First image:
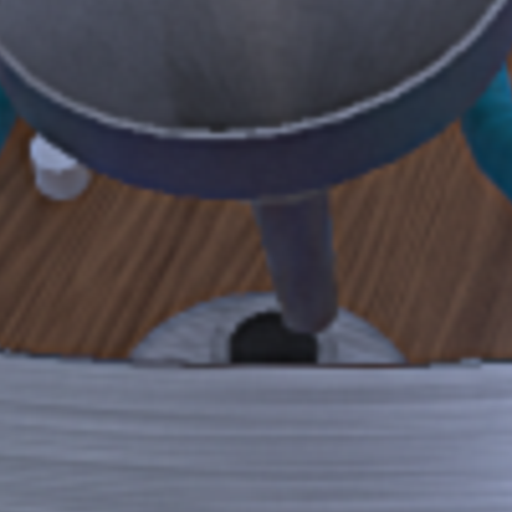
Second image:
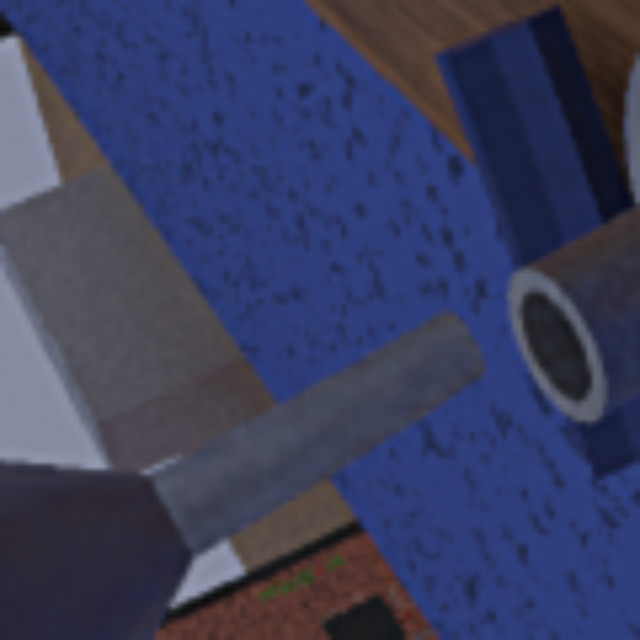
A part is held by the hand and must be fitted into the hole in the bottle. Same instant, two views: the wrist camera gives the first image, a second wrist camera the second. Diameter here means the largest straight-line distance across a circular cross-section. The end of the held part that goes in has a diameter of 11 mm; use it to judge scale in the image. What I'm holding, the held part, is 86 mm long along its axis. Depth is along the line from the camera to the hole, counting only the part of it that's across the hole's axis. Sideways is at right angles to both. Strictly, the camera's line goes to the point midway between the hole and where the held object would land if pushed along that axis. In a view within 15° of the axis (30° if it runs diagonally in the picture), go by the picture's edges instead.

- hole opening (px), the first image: (273, 349)
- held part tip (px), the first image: (310, 310)
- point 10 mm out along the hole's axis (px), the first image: (275, 323)
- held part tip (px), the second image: (465, 342)
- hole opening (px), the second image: (555, 346)
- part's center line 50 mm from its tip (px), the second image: (83, 563)
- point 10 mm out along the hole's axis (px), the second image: (485, 384)
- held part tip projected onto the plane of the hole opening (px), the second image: (537, 303)
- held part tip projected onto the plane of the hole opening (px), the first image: (306, 337)

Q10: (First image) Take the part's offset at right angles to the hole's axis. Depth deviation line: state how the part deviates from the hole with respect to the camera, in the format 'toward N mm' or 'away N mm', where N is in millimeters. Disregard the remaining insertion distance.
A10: away 2.6 mm

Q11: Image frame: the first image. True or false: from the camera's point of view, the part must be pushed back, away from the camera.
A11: False

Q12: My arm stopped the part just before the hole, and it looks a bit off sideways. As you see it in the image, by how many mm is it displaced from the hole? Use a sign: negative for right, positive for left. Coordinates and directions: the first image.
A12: -5.0 mm

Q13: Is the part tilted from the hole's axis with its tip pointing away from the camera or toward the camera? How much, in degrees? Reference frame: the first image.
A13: toward, 3 degrees

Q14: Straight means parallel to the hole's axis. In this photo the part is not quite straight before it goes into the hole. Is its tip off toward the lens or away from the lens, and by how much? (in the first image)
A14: Toward the lens, 3°

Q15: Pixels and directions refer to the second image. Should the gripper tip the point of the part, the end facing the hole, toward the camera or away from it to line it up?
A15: Away from it
